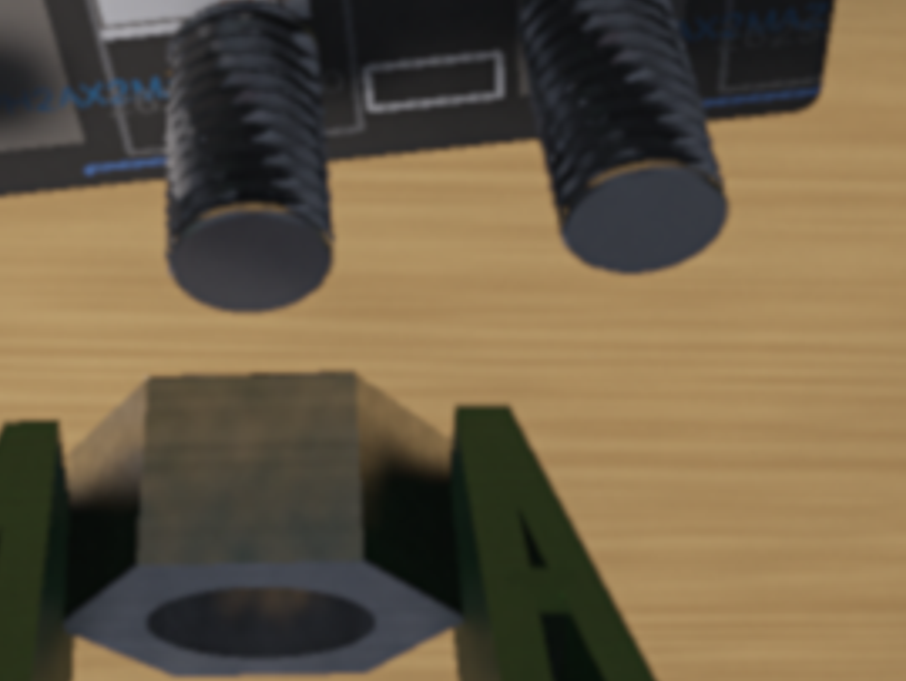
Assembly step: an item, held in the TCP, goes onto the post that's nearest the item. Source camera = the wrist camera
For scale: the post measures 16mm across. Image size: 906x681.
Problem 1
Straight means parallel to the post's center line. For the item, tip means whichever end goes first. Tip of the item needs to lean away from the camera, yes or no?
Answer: Yes
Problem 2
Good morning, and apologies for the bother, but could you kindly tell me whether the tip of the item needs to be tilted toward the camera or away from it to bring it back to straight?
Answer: Away
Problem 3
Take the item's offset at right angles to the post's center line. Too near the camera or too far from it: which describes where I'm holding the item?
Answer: Too near the camera.
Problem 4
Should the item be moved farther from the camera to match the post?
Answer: Yes
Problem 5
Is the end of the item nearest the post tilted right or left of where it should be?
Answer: right
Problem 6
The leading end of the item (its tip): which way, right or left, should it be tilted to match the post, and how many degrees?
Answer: Left, 2°
